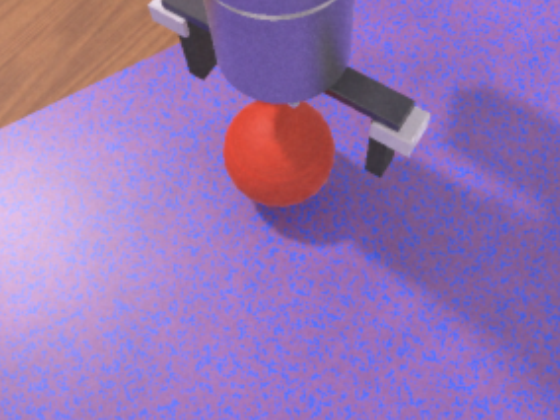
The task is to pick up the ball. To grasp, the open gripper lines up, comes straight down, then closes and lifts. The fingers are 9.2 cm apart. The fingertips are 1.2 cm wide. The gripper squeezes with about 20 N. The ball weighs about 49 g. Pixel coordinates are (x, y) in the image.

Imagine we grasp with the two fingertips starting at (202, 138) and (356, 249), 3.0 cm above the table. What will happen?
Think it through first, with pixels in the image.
Way in: clear.
The fingers overlap it by 2.0 cm from their tips.
They only catch its edge, so the first finger pushes it aside.
Answer: A finger catches its edge, and pushes it aside.
